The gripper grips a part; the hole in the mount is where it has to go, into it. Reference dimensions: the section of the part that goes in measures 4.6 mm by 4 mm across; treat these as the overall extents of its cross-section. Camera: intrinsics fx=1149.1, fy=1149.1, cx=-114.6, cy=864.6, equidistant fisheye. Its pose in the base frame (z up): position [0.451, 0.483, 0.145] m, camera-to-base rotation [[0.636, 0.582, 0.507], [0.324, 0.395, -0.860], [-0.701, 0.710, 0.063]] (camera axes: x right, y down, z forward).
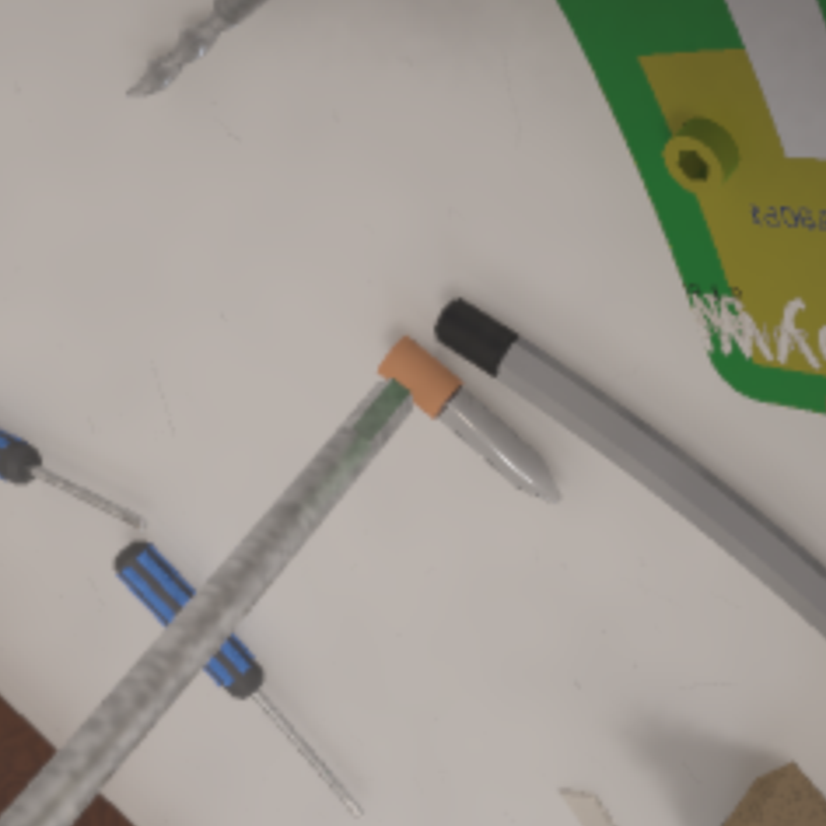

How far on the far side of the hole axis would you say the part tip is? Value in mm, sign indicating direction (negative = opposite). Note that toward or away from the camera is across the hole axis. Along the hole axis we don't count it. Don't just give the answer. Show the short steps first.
Tip at [396, 394], hole at [693, 166]
Gap along the axis ≈ 57.1 mm
Pushed straight in, it lands at [642, 136]
Its miss has a component of 13.6 px further from the camera
Scale that way ≈ 5.45 px/mm
Offset = 13.6 / 5.45 = 2.5 mm
=> 2.5

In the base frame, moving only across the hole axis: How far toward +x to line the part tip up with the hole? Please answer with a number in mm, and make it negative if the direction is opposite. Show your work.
Move to the right ≈ 6.8 mm, along [0.83, 0.56, 0.00]
Move further from the camera ≈ -2.5 mm, along [0.56, -0.83, 0.00]
x: 6.8 × 0.83 + -2.5 × 0.56 = 4.2 mm
=> 4.2

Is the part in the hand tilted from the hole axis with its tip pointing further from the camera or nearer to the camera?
Further

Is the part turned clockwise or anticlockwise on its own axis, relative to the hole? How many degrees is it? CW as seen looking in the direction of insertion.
Unclear from this view: probably between 13° clockwise and 20° anticlockwise. I'd look again from closer, or from another side.

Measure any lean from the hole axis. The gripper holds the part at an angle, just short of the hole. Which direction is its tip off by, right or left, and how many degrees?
Left, 3 degrees

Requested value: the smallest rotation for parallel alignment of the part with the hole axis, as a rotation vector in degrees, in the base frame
[14, 6, 0]

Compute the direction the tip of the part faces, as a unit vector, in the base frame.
[0.10, -0.25, -0.96]
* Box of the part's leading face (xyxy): [378, 376, 414, 411]
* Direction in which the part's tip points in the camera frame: [0.66, -0.73, 0.20]
